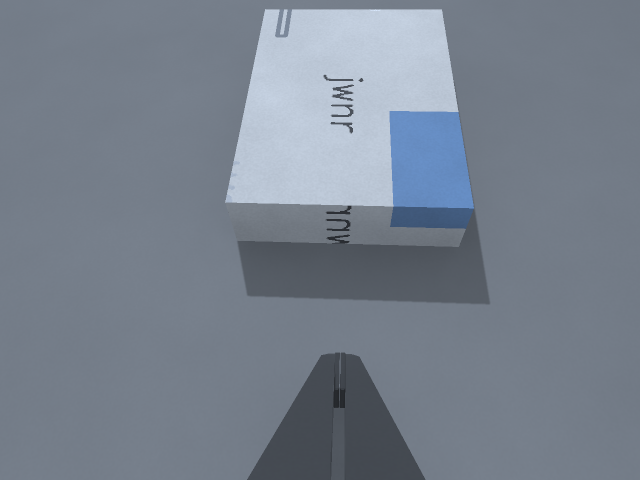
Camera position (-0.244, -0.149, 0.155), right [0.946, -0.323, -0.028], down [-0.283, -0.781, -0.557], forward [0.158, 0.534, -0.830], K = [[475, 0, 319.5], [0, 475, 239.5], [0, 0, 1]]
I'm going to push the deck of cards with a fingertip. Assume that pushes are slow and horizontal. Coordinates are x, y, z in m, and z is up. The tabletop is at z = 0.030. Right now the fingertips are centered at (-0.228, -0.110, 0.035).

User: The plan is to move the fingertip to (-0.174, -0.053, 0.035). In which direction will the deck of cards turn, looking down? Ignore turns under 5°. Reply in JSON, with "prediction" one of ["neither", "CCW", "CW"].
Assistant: {"prediction": "CCW"}

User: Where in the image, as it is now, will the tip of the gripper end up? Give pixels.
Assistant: (431, 155)

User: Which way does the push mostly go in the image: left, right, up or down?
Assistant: up

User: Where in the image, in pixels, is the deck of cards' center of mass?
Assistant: (350, 113)

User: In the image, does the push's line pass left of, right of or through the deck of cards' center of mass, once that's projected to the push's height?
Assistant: Right of it
